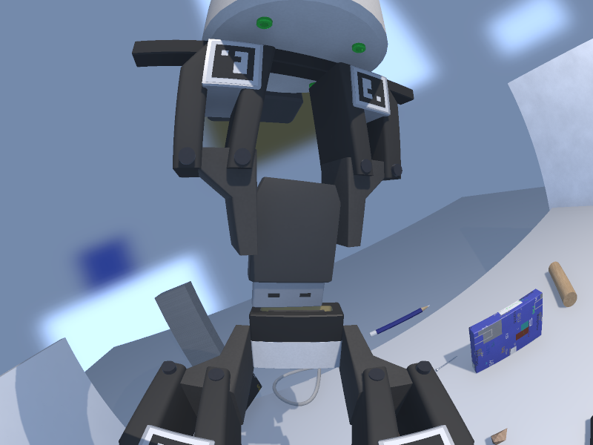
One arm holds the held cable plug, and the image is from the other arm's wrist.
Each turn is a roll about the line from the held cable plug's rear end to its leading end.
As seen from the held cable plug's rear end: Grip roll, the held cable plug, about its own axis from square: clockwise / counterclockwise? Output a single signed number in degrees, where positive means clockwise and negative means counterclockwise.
+7
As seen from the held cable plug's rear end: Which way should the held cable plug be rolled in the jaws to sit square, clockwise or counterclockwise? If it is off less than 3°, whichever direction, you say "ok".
Counterclockwise
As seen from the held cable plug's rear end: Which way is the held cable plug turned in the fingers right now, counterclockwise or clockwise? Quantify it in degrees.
7° clockwise
